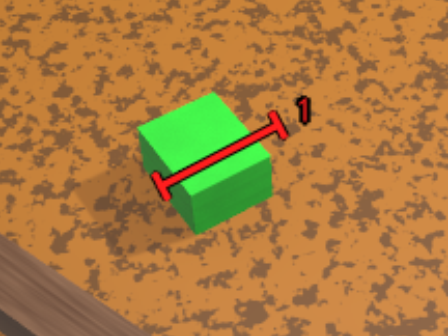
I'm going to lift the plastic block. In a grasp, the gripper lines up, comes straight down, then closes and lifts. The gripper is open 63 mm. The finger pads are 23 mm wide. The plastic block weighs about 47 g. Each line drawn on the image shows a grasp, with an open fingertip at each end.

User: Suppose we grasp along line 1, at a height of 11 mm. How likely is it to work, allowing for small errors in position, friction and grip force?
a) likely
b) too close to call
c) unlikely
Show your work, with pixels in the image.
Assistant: Open fingertips: [161, 186] and [278, 125]
Way in: clear.
The fingers overlap it by 16 mm from their tips.
Width at the pads: 39 mm
Once gripped, the pads press on it head-on.
Weight: about 47 g
Center of mass: [205, 162], 1 mm horizontally from the middle of where it's gripped
The pads can hold that.
Answer: a
